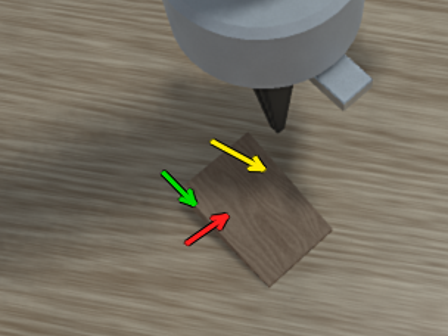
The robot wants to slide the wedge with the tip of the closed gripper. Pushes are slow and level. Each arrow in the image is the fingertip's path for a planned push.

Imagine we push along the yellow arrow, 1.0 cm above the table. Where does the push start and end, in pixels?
From [212, 141] to [262, 168]

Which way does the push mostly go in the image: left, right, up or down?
right

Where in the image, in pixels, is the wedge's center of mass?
[248, 202]

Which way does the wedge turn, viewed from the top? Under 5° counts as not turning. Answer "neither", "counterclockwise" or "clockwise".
clockwise
